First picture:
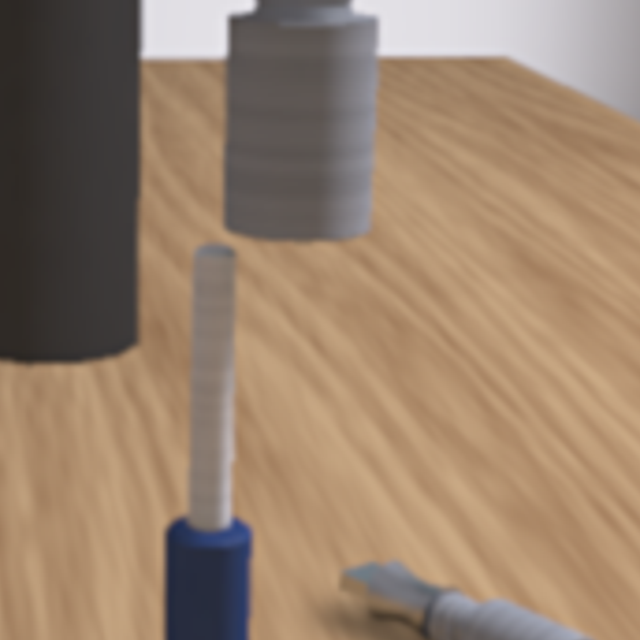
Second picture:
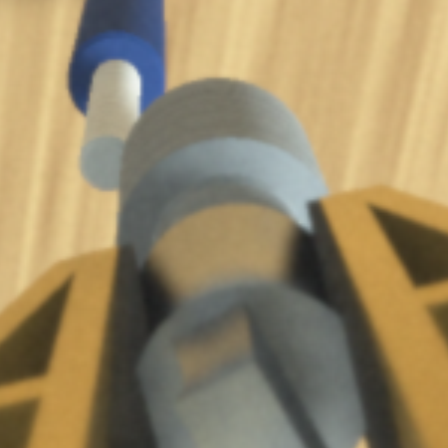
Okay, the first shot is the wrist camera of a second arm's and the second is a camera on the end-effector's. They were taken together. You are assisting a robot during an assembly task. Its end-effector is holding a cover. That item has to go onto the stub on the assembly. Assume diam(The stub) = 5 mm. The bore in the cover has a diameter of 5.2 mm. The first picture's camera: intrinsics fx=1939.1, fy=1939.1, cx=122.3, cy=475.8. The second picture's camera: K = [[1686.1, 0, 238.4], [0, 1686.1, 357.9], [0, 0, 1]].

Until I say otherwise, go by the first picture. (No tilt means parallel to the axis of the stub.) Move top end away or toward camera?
toward
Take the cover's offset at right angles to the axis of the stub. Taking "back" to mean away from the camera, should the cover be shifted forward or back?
forward
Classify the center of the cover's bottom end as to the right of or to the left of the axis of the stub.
right
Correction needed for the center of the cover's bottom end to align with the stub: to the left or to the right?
left
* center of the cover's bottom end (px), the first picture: [296, 228]
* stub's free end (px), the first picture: [215, 247]
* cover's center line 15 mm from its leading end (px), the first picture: [300, 95]
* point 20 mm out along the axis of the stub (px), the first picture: [219, 68]
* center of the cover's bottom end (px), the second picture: [217, 173]
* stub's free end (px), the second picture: [107, 165]
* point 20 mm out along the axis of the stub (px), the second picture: [100, 233]
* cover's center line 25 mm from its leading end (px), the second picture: [230, 255]
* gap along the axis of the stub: 1.8 mm
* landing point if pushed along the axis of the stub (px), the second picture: [216, 168]
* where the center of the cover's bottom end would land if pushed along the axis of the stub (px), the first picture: [295, 243]
